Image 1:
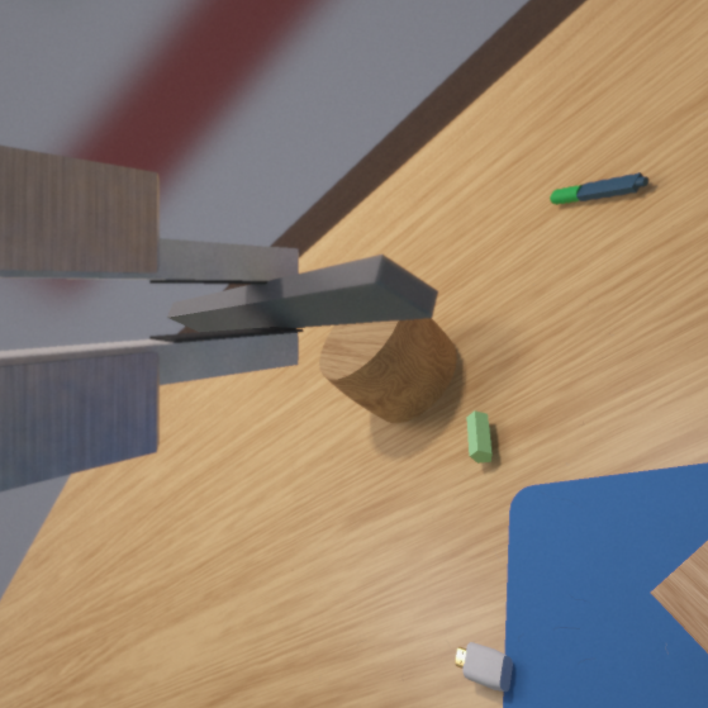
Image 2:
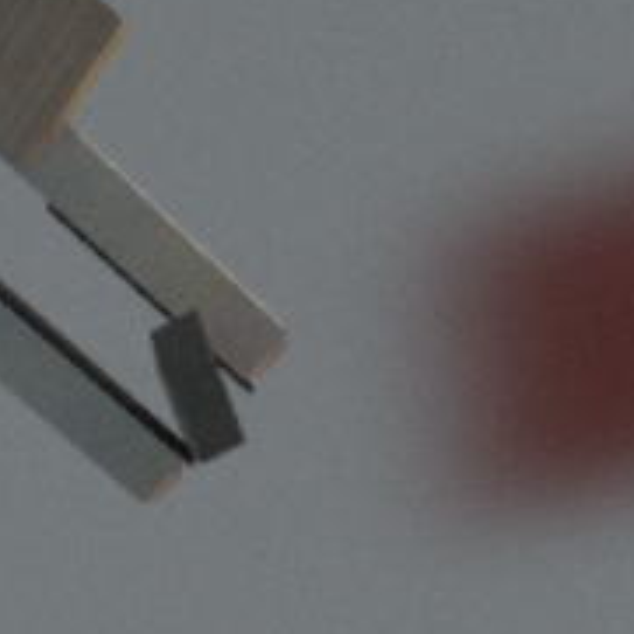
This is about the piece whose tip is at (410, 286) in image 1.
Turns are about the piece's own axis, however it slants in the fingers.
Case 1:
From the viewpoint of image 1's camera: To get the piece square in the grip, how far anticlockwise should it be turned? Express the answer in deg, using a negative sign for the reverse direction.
26
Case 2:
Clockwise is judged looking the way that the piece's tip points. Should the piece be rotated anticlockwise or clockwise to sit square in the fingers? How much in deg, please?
26 degrees clockwise
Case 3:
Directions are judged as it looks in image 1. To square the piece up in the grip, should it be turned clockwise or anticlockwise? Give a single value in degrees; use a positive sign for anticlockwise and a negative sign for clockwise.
26
